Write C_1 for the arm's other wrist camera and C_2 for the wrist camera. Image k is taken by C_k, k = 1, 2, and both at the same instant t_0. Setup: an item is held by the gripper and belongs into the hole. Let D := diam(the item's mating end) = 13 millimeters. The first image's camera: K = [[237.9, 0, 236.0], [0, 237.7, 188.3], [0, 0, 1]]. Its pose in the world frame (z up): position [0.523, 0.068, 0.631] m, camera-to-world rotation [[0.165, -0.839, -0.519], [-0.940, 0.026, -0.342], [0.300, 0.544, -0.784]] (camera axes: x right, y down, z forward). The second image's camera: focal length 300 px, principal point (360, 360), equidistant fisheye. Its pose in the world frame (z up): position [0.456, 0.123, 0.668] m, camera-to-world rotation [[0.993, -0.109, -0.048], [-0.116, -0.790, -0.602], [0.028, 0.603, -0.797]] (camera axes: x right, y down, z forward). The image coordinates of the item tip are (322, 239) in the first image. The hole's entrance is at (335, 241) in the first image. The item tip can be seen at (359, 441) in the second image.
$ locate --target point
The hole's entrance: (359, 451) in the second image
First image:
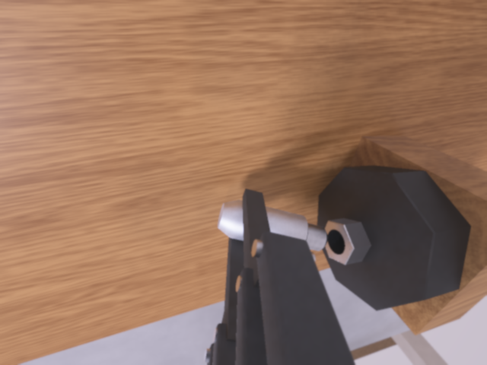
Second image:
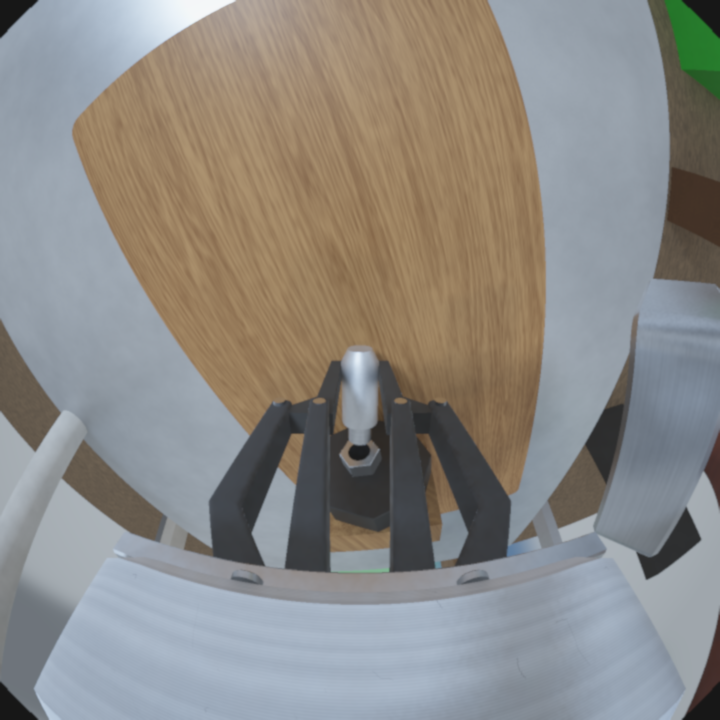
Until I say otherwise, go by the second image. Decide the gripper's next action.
Tilt the item's tail end 14° left and 16° toward the camera, pivoting on its tip. Shift the item 2 mm left and 1 mm toward the camera. Then push it straight in.
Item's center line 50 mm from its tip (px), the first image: (232, 218)
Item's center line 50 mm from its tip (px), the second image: (359, 359)
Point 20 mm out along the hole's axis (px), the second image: (352, 431)
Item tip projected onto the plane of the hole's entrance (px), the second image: (362, 448)
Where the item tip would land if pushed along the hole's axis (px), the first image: (335, 237)
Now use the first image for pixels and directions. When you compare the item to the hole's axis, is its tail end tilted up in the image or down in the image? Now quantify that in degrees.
Up, 21°
